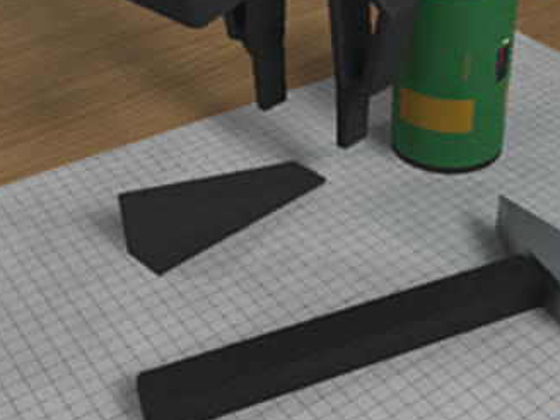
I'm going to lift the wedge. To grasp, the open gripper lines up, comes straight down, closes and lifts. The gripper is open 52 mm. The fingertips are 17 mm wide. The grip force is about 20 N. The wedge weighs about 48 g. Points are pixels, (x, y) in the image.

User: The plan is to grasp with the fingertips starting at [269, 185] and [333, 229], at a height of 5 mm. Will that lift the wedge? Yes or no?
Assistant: No
